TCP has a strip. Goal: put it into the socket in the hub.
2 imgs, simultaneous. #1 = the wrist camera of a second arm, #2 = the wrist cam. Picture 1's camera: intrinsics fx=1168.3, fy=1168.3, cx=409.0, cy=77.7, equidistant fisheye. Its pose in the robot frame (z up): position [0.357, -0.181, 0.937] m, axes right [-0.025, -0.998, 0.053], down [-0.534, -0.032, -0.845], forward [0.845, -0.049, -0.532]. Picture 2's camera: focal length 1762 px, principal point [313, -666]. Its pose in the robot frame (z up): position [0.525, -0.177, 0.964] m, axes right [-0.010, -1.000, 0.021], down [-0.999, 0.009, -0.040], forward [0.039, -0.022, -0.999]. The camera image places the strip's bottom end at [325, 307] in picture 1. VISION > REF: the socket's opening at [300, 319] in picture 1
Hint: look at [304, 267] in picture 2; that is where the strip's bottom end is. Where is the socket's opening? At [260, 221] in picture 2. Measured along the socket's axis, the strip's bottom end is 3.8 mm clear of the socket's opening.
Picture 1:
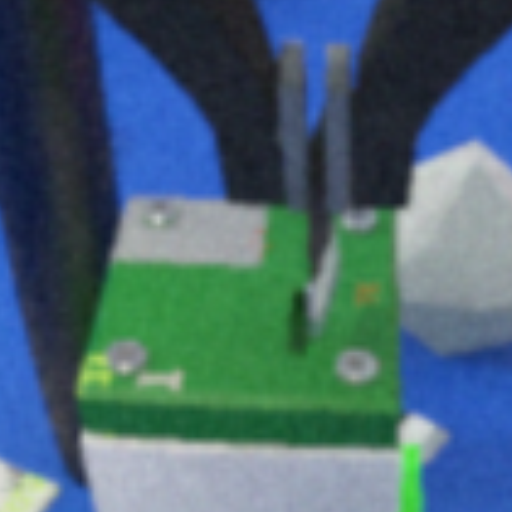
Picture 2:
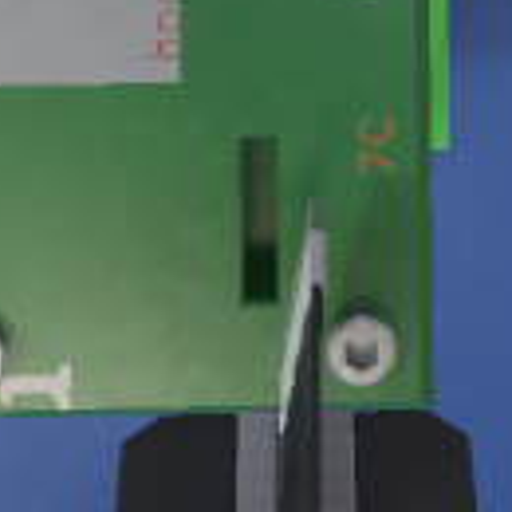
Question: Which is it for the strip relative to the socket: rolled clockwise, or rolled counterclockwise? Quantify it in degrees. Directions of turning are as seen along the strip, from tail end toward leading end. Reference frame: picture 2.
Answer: Clockwise, 11.3°

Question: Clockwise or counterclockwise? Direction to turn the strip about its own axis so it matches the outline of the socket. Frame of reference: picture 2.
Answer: Counterclockwise

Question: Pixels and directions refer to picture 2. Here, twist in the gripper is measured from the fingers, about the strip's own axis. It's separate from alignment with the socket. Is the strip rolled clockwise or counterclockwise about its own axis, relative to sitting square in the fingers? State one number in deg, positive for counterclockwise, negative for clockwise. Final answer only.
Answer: -11.3

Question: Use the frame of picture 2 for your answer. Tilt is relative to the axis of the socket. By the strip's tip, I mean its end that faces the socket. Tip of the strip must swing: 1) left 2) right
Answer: 1

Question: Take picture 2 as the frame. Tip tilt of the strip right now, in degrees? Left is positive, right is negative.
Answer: -1.8°

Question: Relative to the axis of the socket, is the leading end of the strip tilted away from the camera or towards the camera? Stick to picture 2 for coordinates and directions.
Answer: Towards

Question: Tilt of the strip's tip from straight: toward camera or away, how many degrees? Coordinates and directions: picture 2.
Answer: Toward, 6.4°

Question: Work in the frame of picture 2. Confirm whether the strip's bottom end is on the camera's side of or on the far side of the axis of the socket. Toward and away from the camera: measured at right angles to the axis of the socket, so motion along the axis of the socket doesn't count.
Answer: Far side

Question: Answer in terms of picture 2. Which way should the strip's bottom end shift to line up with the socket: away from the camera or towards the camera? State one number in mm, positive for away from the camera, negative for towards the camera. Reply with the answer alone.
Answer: -1.5
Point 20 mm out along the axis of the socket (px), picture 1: [299, 197]
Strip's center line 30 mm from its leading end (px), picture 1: [318, 126]
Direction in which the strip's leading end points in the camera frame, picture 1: [-0.02, 0.78, 0.62]
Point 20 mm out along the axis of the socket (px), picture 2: [257, 370]
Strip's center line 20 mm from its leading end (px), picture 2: [300, 467]
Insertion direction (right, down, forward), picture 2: [-0.02, 0.04, 1.00]
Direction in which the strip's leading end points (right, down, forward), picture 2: [0.01, -0.07, 1.00]
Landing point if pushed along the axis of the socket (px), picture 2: [303, 242]
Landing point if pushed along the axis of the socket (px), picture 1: [324, 329]

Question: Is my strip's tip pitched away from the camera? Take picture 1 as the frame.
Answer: Yes.

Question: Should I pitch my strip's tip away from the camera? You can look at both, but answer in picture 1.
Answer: No.

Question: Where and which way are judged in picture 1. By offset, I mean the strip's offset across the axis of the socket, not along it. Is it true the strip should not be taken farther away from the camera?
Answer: No

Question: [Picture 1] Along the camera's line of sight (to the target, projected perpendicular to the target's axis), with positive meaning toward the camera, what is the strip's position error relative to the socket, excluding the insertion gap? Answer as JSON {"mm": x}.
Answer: {"mm": 1.7}
